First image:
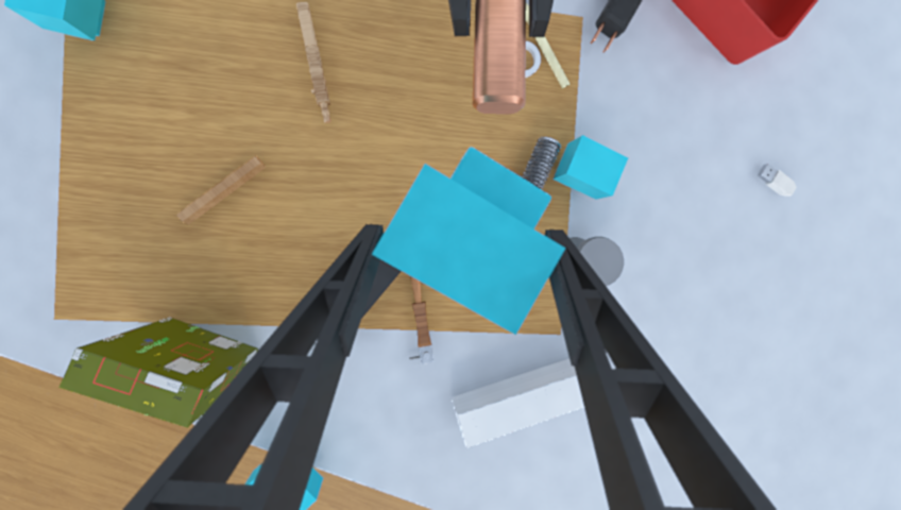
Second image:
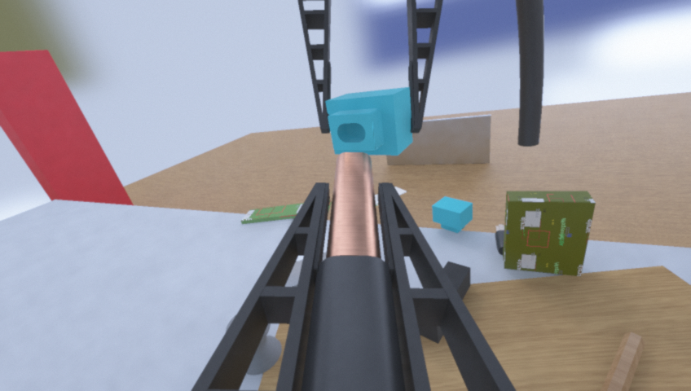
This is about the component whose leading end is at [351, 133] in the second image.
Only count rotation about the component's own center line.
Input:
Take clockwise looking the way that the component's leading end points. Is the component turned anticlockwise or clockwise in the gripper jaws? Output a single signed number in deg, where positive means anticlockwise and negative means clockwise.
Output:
-9.5
